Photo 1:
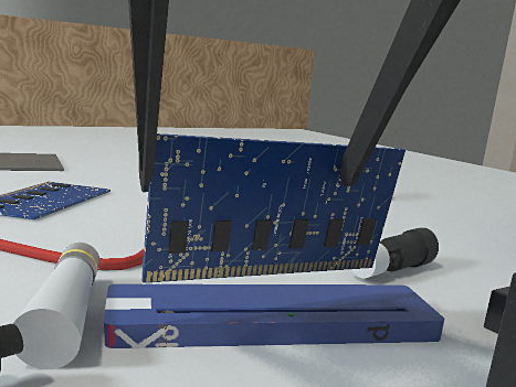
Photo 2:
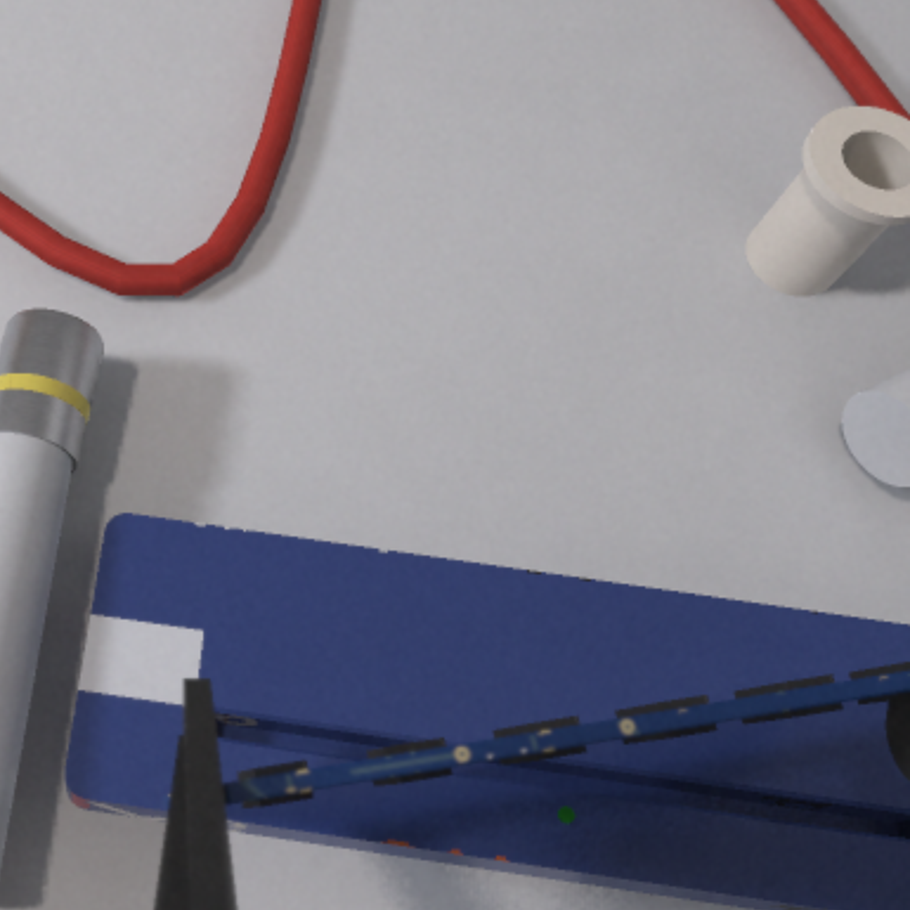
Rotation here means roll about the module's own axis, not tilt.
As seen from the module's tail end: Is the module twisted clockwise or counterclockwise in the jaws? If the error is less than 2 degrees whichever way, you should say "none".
counterclockwise
